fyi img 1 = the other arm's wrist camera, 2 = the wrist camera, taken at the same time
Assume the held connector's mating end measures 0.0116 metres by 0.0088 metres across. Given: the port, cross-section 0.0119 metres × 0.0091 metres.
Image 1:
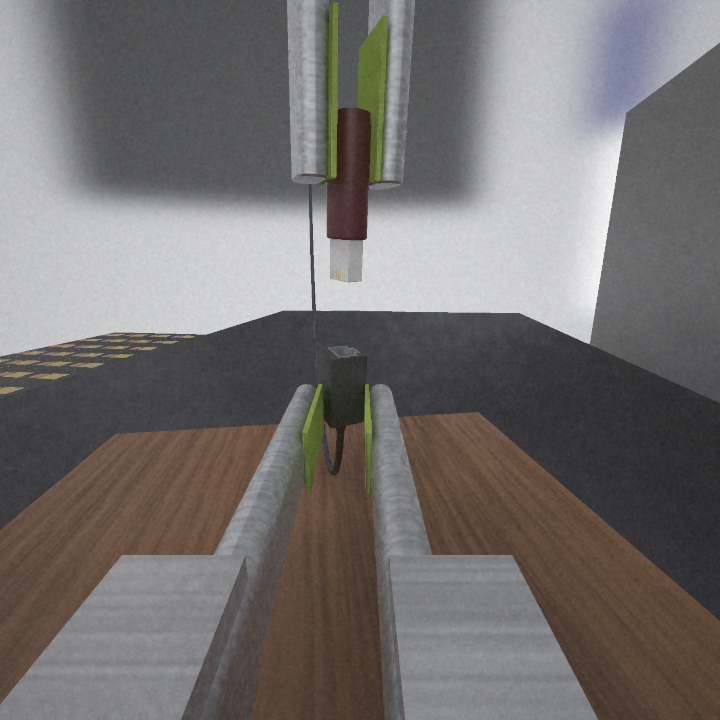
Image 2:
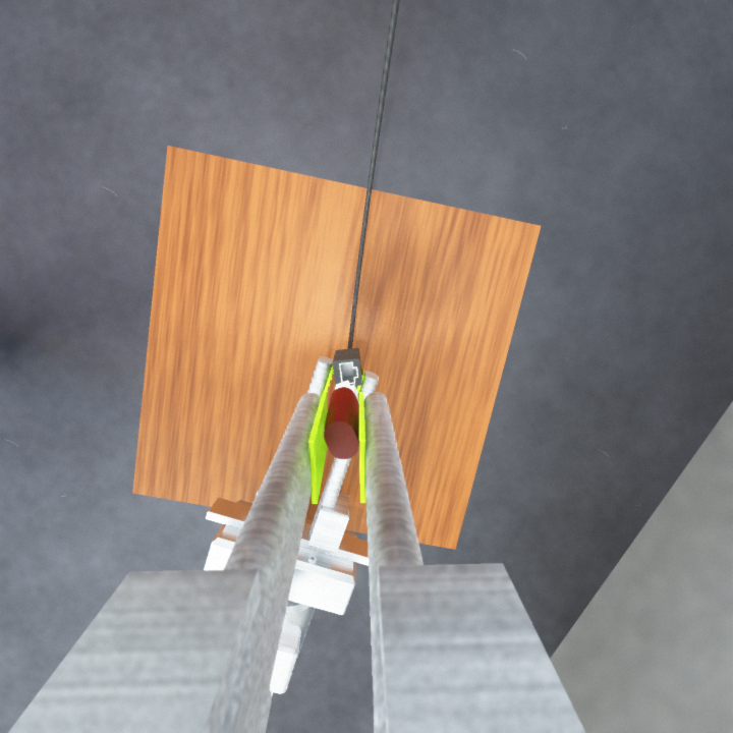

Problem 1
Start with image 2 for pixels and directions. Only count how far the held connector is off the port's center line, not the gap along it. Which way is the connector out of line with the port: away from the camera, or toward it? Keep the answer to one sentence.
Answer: It is out of line away from the camera.
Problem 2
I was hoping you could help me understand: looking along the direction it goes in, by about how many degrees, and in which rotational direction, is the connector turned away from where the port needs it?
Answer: 14° counterclockwise
